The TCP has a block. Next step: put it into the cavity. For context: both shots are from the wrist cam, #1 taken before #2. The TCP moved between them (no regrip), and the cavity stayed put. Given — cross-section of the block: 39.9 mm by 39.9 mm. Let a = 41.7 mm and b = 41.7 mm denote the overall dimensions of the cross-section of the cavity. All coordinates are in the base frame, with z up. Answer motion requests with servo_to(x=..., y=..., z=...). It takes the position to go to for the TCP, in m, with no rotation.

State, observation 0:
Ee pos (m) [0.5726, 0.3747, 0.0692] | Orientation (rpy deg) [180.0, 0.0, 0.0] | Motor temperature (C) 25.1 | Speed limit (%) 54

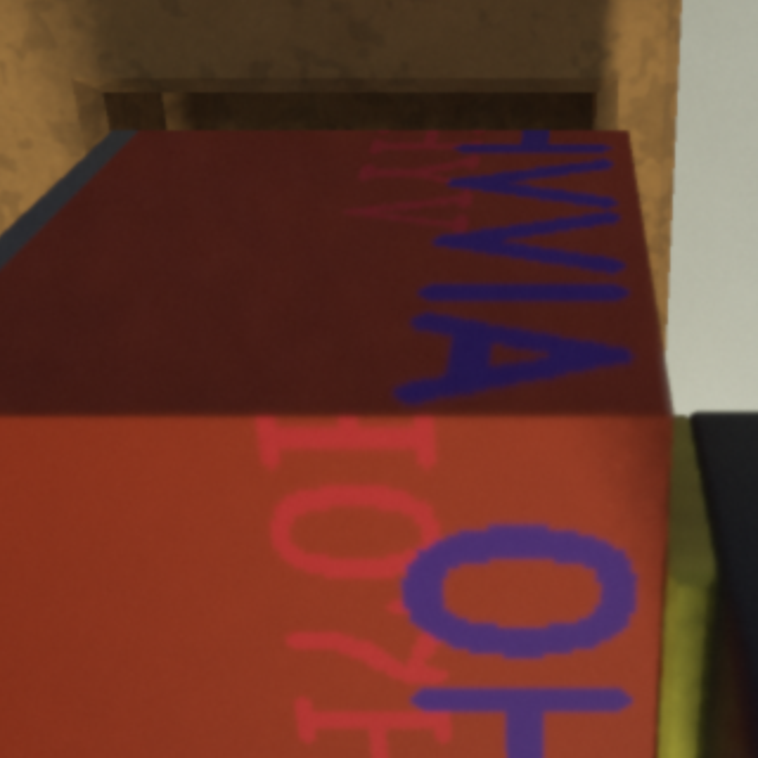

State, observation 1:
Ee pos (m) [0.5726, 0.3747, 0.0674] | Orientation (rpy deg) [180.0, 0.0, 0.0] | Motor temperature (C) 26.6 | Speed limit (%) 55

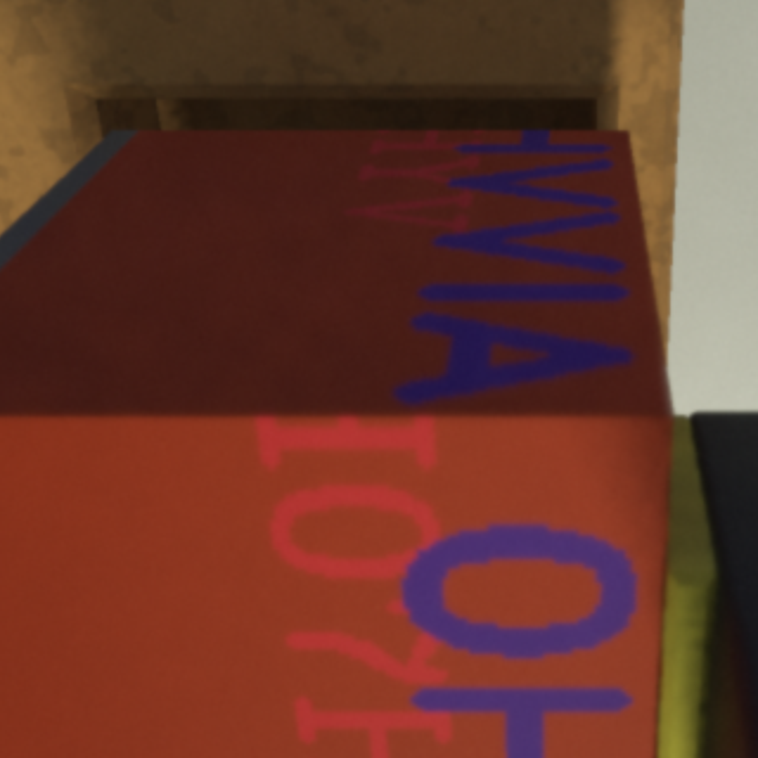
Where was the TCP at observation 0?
[0.5726, 0.3747, 0.0692]
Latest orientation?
[180.0, 0.0, 0.0]
